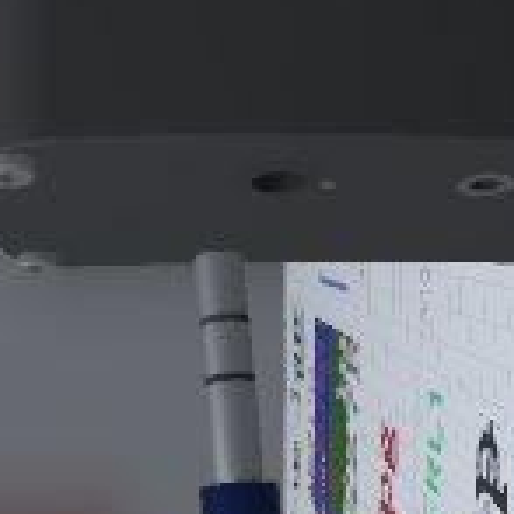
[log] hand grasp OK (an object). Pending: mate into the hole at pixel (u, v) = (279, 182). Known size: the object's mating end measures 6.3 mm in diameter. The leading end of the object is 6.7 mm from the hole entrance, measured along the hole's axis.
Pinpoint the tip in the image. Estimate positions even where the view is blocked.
(217, 252)
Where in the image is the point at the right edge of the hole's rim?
(307, 181)
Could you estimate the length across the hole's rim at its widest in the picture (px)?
56 px
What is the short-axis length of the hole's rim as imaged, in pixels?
21 px
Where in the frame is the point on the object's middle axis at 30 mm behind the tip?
(238, 485)
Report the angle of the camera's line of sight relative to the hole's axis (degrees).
68 deg
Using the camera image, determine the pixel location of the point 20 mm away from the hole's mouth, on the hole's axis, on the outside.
(289, 338)
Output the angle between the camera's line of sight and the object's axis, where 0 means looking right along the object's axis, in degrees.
72 deg
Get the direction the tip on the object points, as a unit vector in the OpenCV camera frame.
[-0.07, -0.99, 0.15]
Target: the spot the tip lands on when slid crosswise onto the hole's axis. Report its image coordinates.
(282, 232)
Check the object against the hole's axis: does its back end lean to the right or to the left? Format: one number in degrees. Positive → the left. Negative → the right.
-3
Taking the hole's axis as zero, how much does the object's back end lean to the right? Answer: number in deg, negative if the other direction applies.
3
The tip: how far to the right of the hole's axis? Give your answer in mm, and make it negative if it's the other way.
-8.3
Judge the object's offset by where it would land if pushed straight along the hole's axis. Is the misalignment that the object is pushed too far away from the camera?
Yes
